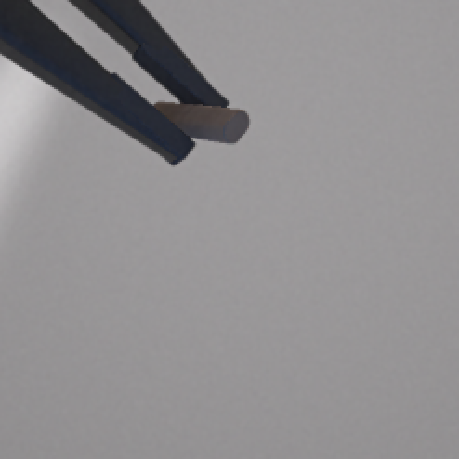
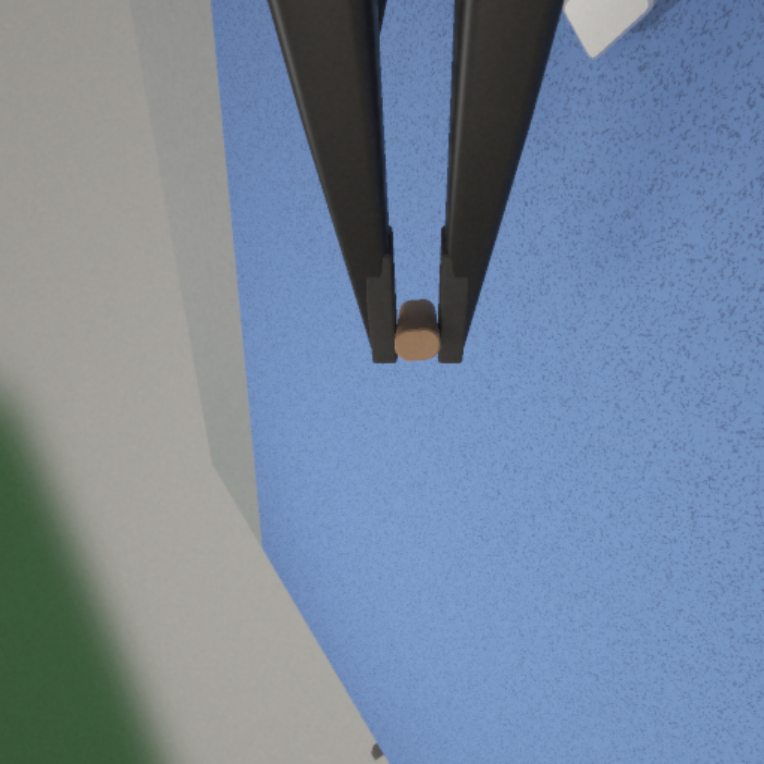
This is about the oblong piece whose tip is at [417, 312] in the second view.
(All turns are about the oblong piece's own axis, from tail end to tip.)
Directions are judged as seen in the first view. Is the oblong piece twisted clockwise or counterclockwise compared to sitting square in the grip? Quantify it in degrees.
4.3° clockwise
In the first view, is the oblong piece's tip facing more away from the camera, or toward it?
toward
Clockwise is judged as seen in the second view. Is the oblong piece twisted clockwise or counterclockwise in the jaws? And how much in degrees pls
4.3° counterclockwise
